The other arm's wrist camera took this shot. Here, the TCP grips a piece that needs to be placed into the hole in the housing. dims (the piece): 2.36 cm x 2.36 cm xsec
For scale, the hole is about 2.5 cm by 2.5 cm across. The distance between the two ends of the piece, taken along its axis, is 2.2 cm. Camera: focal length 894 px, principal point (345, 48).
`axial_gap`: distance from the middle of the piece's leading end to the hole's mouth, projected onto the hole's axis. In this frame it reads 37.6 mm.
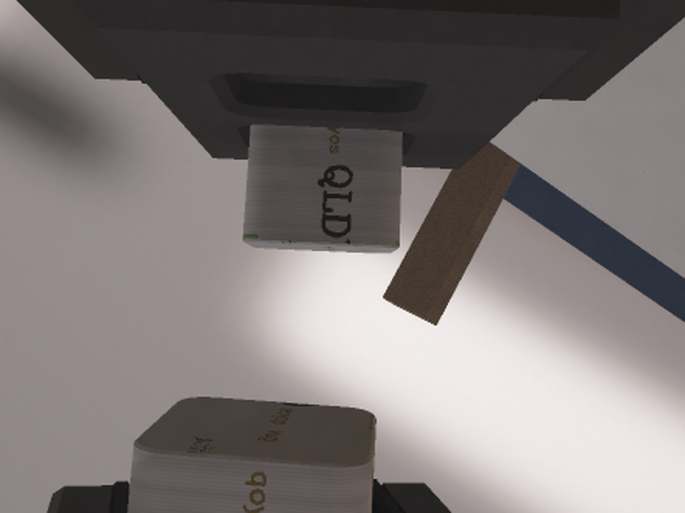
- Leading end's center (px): (264, 425)
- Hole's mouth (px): (325, 101)
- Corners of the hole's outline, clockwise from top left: (215, 74), (433, 84), (414, 123), (237, 115)
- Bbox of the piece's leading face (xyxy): [123, 394, 377, 466]
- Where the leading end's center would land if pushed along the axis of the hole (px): (286, 84)

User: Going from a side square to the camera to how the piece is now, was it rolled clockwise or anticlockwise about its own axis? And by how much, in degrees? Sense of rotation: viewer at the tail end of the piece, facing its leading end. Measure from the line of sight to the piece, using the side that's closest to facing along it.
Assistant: Anticlockwise, 8°

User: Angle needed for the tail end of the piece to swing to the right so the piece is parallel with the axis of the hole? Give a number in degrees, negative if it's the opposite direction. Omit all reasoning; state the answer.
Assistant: 0

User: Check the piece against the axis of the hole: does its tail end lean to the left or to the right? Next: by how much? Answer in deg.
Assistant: 0°

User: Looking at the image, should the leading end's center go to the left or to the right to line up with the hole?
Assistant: Right

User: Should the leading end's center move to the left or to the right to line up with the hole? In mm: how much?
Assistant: Right, 5 mm

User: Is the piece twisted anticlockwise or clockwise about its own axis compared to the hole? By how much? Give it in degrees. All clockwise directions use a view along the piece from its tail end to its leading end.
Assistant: Anticlockwise, 4°

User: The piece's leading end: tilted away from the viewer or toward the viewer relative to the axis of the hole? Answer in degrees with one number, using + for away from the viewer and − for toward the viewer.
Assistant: -6

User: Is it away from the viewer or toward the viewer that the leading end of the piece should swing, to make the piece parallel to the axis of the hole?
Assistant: Away

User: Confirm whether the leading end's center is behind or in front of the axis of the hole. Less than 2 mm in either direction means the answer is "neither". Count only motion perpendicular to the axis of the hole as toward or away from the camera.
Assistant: In front

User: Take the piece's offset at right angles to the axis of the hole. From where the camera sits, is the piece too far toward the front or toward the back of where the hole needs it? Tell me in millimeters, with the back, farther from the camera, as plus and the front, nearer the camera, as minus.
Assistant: -9 mm
